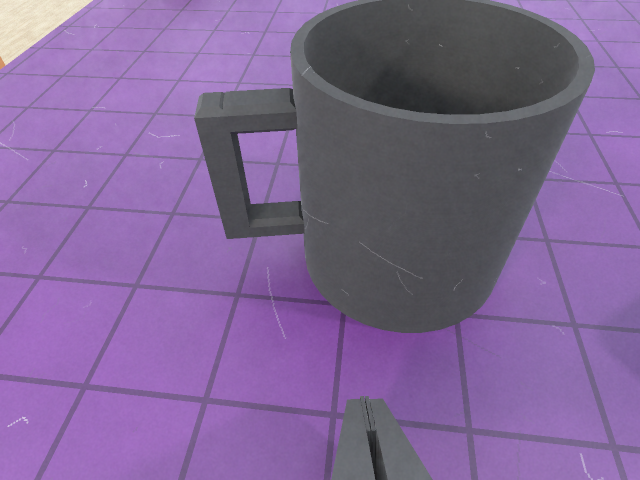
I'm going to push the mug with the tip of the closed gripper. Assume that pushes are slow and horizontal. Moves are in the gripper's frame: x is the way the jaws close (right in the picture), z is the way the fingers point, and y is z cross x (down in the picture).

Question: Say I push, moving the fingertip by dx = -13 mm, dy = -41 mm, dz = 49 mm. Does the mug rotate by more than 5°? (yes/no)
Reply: yes

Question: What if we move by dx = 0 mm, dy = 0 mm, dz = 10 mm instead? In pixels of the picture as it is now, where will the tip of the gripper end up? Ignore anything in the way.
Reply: (361, 405)
